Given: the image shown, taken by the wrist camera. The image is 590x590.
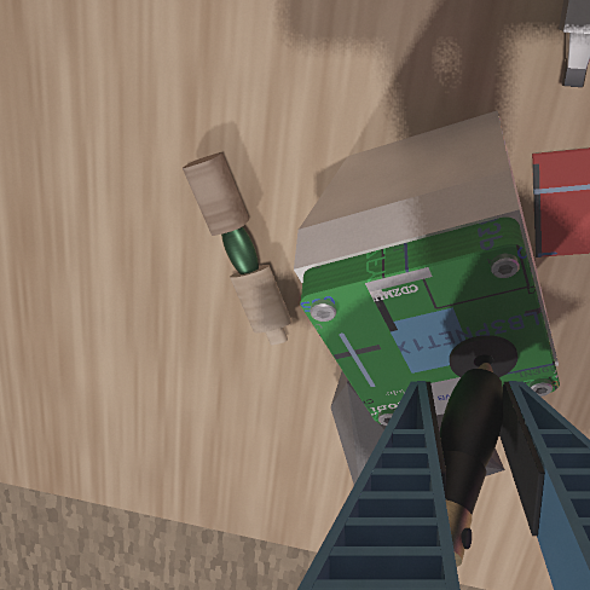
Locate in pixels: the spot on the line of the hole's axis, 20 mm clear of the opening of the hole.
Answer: [492, 422]

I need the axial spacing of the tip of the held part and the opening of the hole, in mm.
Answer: 2 mm

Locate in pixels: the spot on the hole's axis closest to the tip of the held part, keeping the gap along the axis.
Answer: [484, 367]

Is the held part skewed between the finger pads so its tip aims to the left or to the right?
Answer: right

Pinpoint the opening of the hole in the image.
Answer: [483, 361]

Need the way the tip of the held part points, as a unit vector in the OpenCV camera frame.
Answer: [0.31, -0.70, 0.65]

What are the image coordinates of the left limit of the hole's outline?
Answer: [473, 362]

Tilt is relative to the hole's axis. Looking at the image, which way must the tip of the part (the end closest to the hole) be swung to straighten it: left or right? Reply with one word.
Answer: left

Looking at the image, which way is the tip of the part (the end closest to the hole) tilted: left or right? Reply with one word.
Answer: right

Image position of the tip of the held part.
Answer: [486, 365]

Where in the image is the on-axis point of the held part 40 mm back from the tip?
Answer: [452, 493]

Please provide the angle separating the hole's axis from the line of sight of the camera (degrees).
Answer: 53°

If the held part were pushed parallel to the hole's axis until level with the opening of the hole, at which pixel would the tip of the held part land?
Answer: [485, 358]

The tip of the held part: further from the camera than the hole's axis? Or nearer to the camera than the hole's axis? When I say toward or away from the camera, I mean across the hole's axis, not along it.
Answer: nearer

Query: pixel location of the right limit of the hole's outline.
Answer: [493, 359]

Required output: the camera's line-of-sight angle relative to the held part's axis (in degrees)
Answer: 52°
